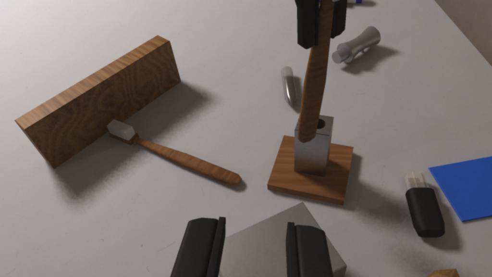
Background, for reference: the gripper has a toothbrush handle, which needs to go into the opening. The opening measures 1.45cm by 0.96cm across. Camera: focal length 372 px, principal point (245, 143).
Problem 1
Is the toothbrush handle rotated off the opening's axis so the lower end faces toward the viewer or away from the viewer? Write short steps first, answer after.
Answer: If it were straight, the toothbrush handle would be seen about 42° from end-on
It's seen about 34° from end-on
Its top leans 42 - 34 = 8° toward the viewer, so its lower end points away from the viewer
So: away

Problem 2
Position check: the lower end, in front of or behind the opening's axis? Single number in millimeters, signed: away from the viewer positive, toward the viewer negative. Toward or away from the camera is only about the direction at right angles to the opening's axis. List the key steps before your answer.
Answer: Lower end at (305, 139), opening at (314, 123)
Gap along the axis ≈ 5.6 mm
Pushed straight in, it lands at (305, 145)
Its miss has a component of 23.0 px toward the viewer
Scale that way ≈ 1.14 px/mm
Offset = 23.0 / 1.14 = 20.2 mm
So: -20.2

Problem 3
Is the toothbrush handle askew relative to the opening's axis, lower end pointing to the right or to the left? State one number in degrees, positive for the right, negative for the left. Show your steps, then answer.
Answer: Lower end at (305, 139)
50 mm back along its center line: (314, 83)
If it were straight, that would be at (308, 74)
The difference has a component of 6.4 px to the right
At about 1.99 px/mm, that's 6.4 / 1.99 = 3.2 mm
Its top leans asin(3.2 / 50) = 4° that way, so its lower end points to the left
So: -4

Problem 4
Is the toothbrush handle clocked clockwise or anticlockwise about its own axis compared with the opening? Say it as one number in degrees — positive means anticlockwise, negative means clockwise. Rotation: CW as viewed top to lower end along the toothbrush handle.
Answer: +38

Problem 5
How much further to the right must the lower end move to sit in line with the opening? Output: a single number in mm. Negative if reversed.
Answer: +4.8
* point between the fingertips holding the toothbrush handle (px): (321, 40)
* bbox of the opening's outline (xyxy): [303, 117, 325, 128]
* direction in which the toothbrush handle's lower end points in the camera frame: [0.05, 0.55, 0.83]
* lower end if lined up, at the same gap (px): (314, 117)
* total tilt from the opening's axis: 9 deg
